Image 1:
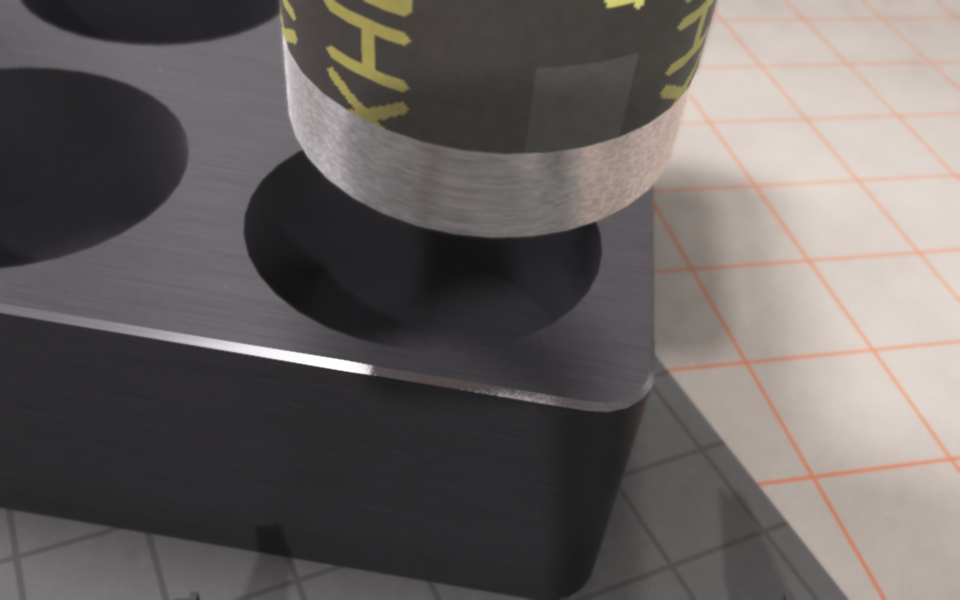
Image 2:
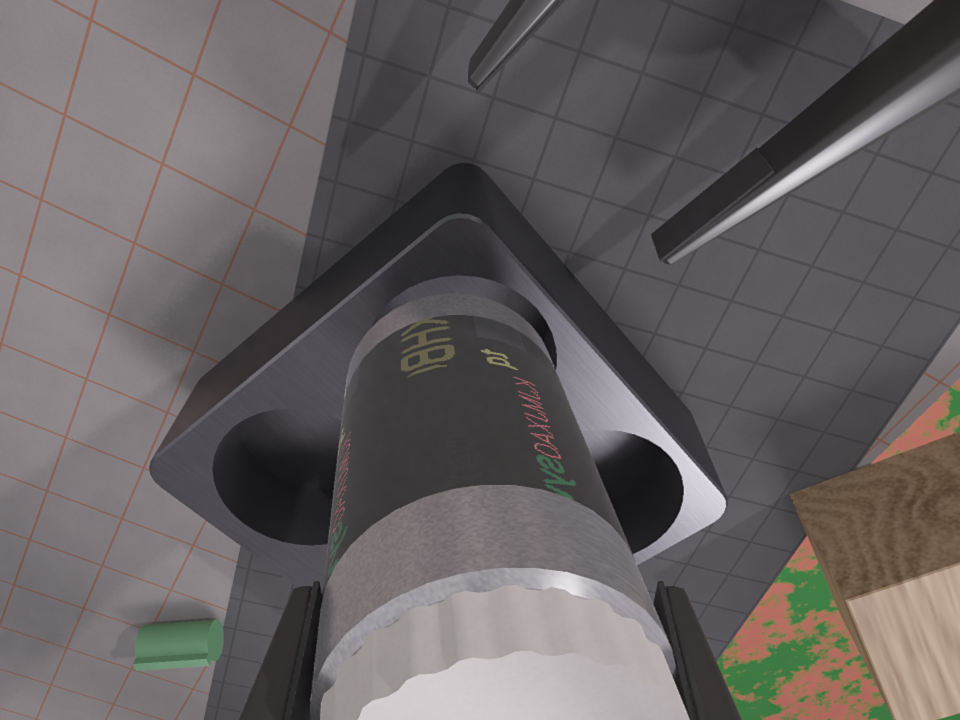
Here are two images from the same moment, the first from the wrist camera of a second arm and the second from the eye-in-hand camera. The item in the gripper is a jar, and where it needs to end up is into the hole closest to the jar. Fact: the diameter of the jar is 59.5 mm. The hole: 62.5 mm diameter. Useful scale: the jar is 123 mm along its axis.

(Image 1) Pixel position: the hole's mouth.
(426, 224)
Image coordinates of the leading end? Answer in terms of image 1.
(483, 110)
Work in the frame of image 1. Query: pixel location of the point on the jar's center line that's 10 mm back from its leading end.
(489, 55)
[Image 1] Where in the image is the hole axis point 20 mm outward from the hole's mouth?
(434, 127)
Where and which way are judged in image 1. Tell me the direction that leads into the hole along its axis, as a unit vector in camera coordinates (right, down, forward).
[-0.11, 0.74, 0.66]
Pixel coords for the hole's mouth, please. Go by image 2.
(460, 363)
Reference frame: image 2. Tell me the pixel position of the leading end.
(450, 386)
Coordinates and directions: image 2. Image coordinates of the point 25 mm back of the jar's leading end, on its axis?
(457, 432)
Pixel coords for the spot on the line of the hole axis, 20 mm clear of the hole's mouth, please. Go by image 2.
(459, 397)
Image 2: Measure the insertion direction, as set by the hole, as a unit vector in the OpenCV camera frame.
[0.00, -0.51, 0.86]
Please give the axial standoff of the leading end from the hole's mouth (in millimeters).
26.8 mm
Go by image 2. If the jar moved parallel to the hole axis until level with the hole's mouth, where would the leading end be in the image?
(453, 341)
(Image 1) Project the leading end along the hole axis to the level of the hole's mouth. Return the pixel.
(466, 244)
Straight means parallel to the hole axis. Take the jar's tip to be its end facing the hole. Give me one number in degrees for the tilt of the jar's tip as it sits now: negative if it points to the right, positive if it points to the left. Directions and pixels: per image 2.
+6°
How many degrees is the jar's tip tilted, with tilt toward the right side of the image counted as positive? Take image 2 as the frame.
-6°
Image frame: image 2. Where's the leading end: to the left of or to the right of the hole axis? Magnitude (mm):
left, 2.8 mm
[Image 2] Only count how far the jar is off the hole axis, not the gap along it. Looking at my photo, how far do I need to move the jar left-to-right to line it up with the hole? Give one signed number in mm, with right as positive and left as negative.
+2.8 mm
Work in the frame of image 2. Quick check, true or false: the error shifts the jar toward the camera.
True
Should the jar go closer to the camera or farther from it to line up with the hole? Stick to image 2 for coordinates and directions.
Farther
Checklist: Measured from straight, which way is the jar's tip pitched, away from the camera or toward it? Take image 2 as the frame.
The tip is pitched 4° away from the camera.
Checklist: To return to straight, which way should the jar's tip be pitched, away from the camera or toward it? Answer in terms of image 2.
The tip should be pitched 4° toward the camera.
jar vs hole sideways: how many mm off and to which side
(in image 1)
7.4 mm, right
